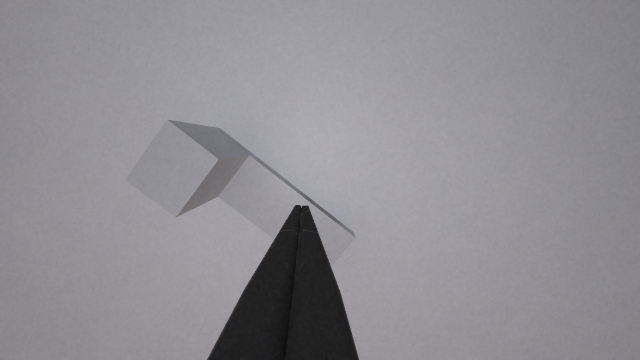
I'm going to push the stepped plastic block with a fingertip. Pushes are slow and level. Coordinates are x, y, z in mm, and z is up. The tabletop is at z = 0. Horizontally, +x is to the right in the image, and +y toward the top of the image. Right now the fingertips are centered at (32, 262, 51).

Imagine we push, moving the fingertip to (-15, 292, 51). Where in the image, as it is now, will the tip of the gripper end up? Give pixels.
(208, 157)

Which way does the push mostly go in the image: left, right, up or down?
left

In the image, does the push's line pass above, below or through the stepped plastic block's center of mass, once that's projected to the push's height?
Above it

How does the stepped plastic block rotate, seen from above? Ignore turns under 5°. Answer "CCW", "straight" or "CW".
CCW

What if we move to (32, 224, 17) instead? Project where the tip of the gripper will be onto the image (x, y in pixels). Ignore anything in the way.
(306, 258)

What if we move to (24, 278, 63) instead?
(283, 189)

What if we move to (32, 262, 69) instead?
(298, 227)

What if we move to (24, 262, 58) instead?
(286, 220)

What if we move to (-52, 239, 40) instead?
(156, 249)

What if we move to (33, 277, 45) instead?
(304, 186)
